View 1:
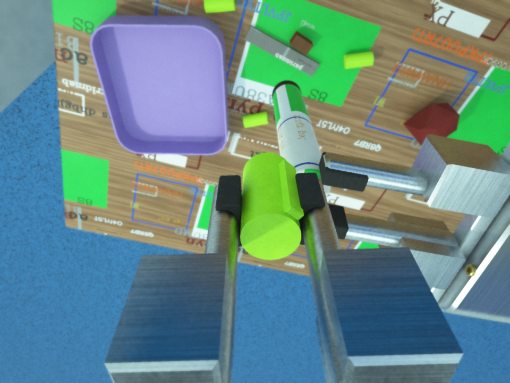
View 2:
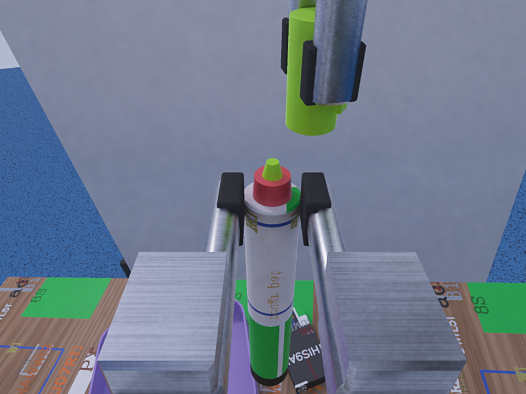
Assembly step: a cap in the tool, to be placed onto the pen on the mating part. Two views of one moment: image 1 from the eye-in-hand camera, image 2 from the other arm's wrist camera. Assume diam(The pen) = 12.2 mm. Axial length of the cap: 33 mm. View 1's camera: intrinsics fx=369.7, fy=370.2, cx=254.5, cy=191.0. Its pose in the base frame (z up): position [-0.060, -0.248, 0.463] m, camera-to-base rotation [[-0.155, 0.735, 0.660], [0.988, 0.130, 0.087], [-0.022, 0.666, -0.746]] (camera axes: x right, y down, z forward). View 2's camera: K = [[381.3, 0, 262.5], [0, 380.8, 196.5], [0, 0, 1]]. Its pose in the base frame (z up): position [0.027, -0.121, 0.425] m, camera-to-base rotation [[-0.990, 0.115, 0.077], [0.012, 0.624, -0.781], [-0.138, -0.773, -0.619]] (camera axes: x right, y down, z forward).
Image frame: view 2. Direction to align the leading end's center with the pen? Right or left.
left

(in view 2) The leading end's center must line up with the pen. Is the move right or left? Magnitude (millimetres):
left, 11.0 mm

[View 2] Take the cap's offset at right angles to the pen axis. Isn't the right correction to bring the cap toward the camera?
Yes

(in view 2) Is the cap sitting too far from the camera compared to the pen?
Yes
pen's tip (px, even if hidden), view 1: (312, 207)
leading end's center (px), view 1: (267, 173)
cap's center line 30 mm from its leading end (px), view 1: (270, 230)
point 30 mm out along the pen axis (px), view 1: (326, 266)
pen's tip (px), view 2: (272, 161)
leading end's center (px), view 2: (310, 123)
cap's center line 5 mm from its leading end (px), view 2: (311, 109)
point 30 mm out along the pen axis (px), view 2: (274, 57)
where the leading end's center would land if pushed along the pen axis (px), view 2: (310, 128)
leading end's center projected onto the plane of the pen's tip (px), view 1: (266, 170)

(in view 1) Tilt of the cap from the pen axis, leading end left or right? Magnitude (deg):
right, 0.4°

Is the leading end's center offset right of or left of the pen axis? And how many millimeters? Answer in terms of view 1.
left, 14.0 mm

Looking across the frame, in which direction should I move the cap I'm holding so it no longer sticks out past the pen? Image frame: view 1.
To the right.
